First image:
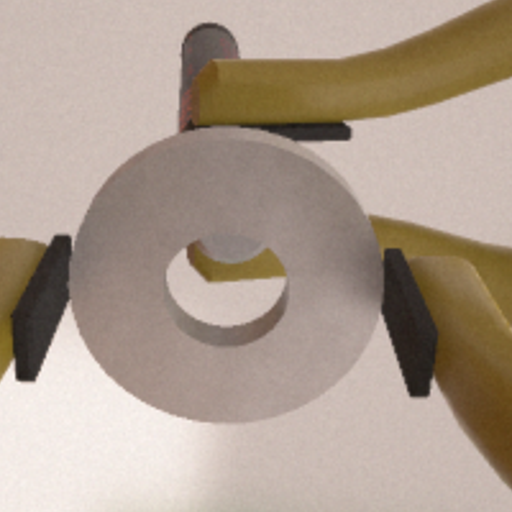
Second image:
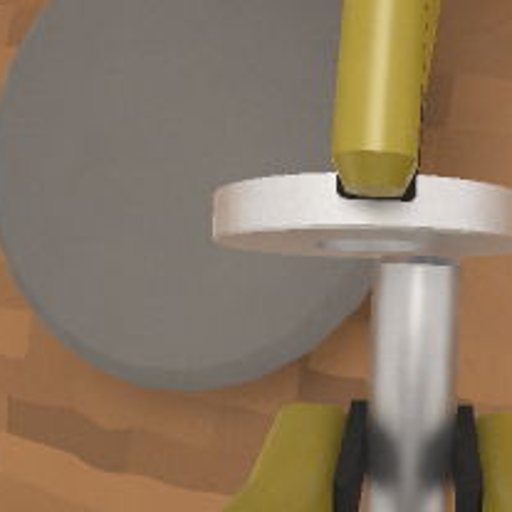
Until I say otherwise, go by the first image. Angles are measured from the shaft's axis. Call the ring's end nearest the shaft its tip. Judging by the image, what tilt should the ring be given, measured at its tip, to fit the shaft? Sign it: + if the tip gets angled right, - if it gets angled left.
-2°
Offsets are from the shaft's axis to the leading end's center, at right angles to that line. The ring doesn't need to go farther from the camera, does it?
No, it doesn't.
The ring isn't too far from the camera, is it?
Yes, it is.
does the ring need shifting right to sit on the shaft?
yes
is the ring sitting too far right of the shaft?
no
